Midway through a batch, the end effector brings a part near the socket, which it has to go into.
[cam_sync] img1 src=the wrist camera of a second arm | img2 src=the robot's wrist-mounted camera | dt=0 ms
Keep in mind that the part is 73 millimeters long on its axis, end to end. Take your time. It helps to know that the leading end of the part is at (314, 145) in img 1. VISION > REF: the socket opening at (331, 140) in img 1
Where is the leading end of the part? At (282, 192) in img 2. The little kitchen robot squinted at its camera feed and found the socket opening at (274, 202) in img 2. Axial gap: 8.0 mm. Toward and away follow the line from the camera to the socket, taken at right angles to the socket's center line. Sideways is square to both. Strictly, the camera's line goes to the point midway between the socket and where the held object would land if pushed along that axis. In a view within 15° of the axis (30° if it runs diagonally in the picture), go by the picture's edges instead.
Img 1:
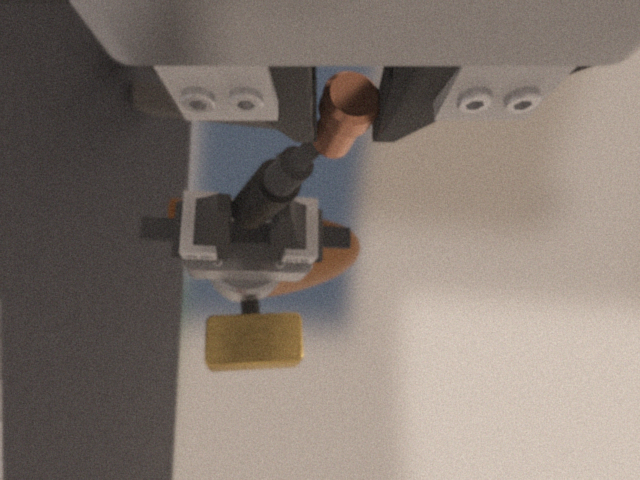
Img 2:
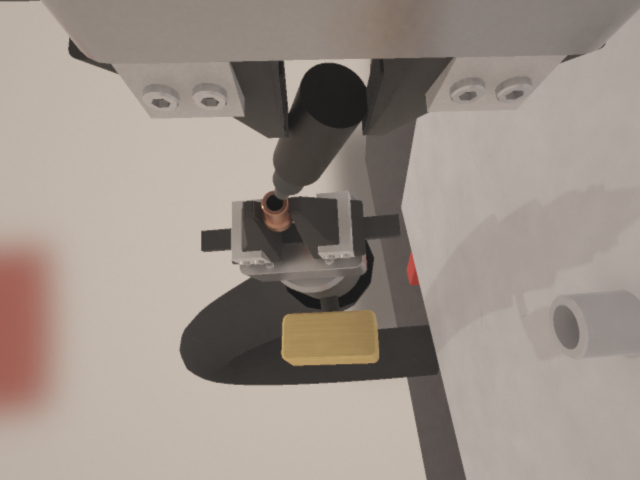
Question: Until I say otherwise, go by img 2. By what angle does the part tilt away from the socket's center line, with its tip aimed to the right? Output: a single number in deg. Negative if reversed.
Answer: -13
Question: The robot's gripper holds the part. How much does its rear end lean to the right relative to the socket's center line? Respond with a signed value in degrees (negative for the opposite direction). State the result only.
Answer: 13
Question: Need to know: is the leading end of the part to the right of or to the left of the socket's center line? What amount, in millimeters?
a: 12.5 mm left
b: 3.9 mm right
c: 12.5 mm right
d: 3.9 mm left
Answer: b
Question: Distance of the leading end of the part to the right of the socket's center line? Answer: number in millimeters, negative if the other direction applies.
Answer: 3.9
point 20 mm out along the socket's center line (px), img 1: (318, 167)
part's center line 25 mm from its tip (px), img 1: (285, 174)
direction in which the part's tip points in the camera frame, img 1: [0.42, -0.21, -0.88]
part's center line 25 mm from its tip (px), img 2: (294, 169)
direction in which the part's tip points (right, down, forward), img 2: [-0.26, 0.22, 0.94]
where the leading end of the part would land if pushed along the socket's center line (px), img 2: (283, 198)
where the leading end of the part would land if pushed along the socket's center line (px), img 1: (319, 133)
